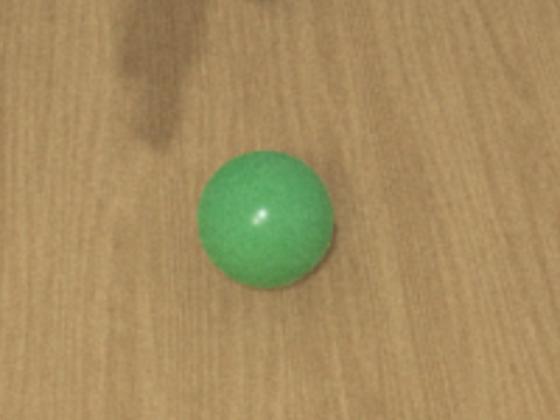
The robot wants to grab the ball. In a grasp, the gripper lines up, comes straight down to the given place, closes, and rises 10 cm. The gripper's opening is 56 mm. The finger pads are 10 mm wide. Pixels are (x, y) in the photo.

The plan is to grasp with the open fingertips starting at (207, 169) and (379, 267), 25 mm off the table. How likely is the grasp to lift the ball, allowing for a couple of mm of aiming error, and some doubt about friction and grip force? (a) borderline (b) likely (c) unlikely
a
